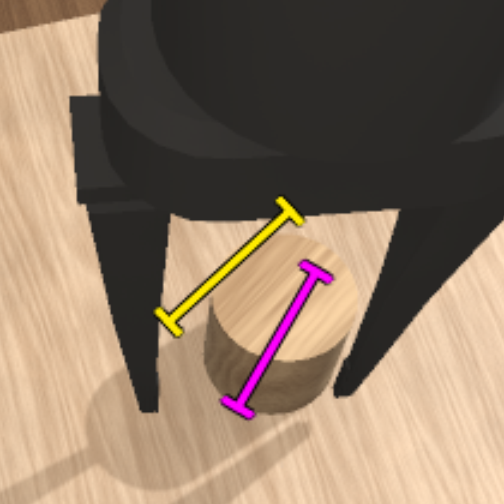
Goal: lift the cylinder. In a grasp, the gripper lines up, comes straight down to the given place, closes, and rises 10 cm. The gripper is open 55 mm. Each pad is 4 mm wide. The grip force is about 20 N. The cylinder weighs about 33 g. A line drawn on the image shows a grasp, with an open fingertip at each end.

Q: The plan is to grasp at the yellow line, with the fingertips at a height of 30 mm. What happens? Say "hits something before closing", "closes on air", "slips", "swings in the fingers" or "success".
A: slips
